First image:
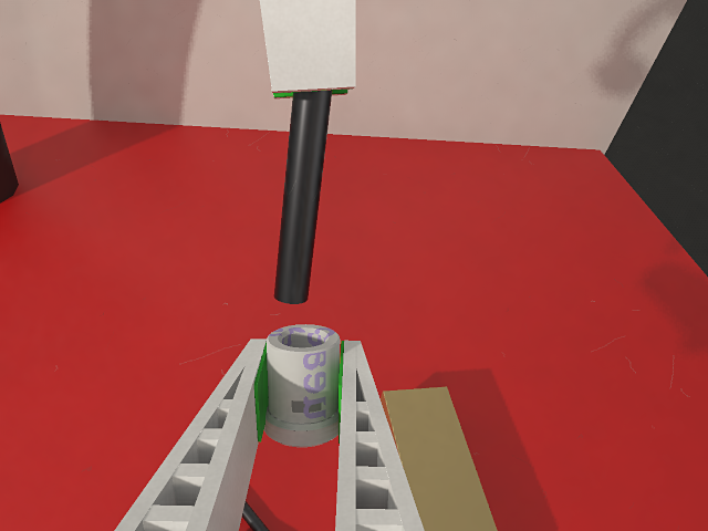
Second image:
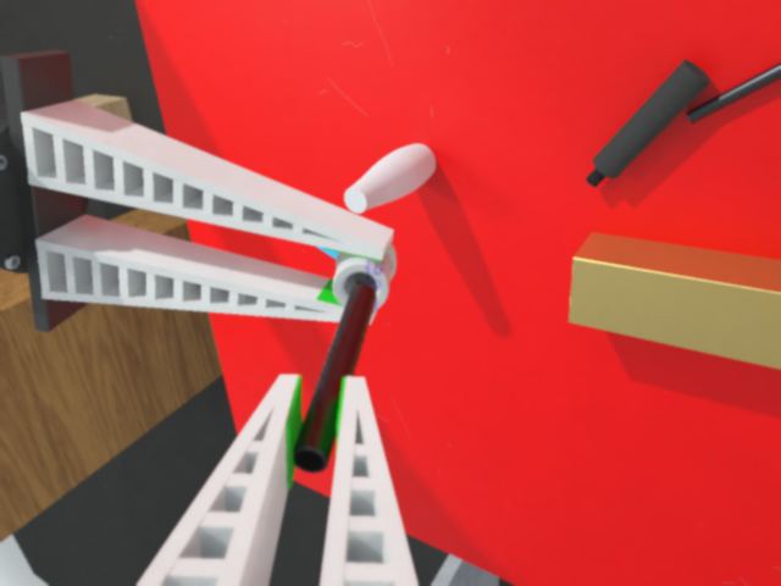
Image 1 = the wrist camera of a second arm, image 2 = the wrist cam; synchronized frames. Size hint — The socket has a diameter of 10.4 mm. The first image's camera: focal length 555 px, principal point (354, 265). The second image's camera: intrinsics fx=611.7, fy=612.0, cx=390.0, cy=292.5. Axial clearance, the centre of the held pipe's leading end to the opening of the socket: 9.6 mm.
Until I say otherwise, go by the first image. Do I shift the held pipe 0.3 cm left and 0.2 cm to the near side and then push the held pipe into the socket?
No. That move goes the wrong way. Swing the held pipe's tail end 6° left and 5° to the far side, pivoting on its tip. Shift the held pipe 0.3 cm right and 0.2 cm to the near side. Then guide it straight in.
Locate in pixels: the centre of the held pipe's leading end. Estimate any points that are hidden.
(291, 297)
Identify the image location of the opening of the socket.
(303, 337)
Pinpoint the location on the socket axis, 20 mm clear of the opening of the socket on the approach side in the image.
(302, 256)
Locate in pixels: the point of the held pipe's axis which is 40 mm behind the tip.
(309, 125)
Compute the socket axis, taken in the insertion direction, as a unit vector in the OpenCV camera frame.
[-0.01, 0.96, 0.27]
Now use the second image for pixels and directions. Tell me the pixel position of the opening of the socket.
(360, 288)
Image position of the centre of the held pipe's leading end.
(363, 295)
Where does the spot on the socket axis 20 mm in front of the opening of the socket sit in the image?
(353, 320)
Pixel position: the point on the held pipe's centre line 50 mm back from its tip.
(323, 417)
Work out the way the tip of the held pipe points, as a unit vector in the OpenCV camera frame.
[0.14, -0.55, 0.82]
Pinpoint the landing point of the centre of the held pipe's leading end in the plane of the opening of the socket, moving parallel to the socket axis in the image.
(366, 281)
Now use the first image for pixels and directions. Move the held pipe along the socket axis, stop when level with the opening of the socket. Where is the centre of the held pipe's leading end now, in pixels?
(291, 334)
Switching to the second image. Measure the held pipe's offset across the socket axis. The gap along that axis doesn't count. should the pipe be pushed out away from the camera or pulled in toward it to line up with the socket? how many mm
pushed out away from the camera, 3 mm
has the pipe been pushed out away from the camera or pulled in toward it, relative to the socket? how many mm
pulled in toward the camera, 3 mm
